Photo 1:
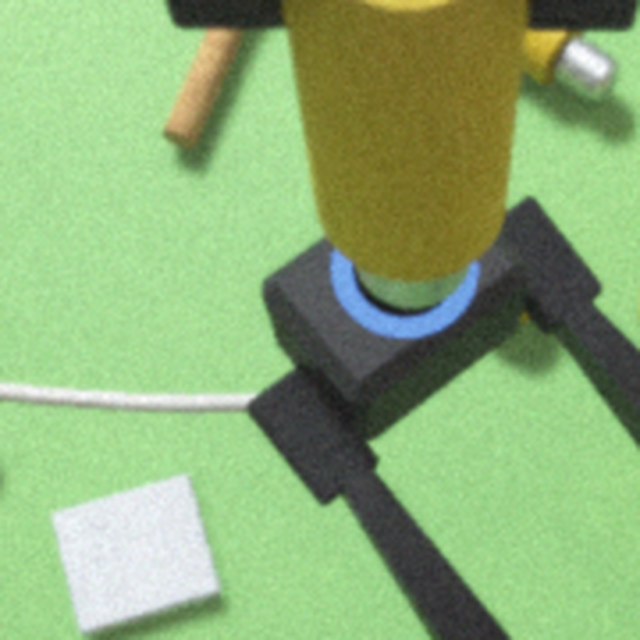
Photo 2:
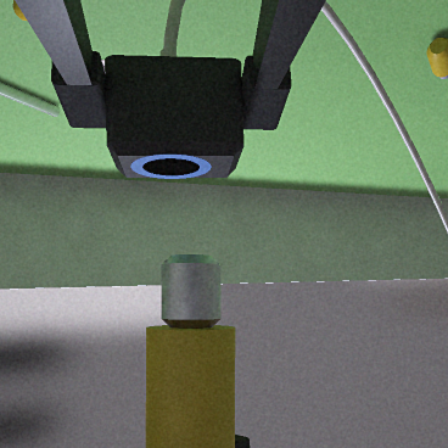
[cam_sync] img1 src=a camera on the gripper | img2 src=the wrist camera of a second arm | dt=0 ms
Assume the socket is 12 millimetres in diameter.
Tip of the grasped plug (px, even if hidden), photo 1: x=413, y=261
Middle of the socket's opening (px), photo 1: x=405, y=268
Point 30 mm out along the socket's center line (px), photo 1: x=399, y=148
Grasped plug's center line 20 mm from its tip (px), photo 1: x=410, y=161
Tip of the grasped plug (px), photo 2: x=191, y=256
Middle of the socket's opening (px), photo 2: x=171, y=167
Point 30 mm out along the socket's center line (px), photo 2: x=175, y=309
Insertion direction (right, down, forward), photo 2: [-0.03, -1.00, 0.05]
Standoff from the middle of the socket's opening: 19.6 mm
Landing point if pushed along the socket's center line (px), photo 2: x=188, y=157
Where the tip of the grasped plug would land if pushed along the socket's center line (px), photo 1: x=414, y=326
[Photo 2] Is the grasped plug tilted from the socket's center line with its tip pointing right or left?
Right
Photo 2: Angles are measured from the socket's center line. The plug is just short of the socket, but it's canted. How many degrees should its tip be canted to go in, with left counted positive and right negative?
+2°
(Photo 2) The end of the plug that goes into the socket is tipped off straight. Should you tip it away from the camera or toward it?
away
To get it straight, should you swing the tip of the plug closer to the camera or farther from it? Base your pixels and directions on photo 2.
farther
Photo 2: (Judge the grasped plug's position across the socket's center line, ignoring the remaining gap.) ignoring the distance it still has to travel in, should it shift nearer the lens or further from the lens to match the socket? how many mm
further from the lens, 6.2 mm
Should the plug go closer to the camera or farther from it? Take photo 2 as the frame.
Farther
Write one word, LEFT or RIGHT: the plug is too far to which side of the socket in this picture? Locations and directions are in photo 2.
RIGHT
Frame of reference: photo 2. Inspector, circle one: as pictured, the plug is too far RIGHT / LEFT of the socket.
Right
